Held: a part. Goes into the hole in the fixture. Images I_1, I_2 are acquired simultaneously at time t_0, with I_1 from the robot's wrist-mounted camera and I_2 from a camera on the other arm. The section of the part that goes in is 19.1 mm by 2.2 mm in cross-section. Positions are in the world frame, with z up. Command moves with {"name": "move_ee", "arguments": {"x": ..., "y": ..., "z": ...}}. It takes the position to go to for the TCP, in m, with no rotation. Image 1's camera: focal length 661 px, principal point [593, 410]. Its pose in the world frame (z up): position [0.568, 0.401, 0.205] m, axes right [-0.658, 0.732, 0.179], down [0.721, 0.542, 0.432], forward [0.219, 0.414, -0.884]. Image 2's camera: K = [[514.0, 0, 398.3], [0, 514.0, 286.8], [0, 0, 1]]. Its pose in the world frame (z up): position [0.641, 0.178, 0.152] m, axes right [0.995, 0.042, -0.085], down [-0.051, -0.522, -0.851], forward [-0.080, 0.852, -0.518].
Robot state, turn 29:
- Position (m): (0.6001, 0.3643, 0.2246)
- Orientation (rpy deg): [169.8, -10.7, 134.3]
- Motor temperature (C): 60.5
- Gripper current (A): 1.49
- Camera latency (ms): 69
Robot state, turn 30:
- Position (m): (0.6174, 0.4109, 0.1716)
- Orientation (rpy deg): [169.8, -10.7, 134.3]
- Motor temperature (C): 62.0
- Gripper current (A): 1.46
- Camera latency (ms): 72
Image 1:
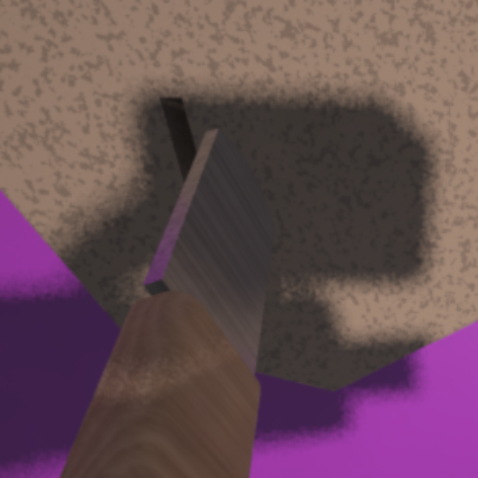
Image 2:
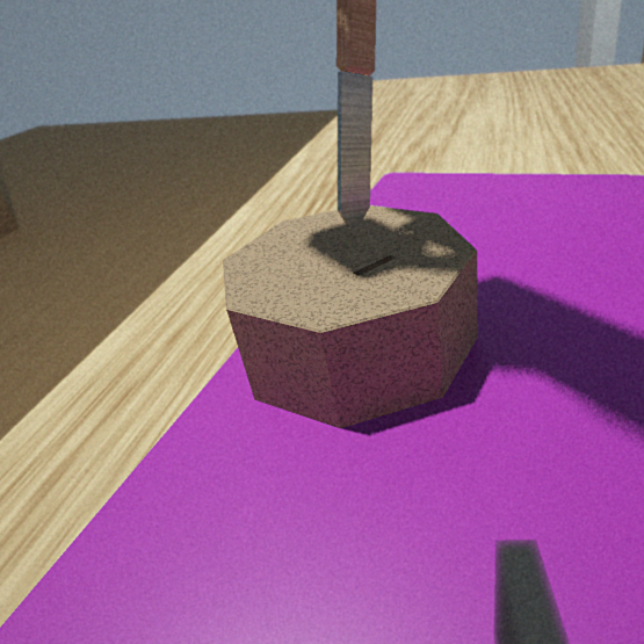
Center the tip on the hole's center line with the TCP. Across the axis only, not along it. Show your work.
Now at (0.6174, 0.4109, 0.1716)
Move by (0.0088, -0.0118, 0.0000)
x: 0.6174 + 0.0088 = 0.6262
y: 0.4109 - 0.0118 = 0.3991
z: 0.1716 + 0.0000 = 0.1716
=> {"name": "move_ee", "arguments": {"x": 0.6262, "y": 0.3991, "z": 0.1716}}
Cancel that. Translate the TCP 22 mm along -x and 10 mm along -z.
{"name": "move_ee", "arguments": {"x": 0.5954, "y": 0.4109, "z": 0.1616}}
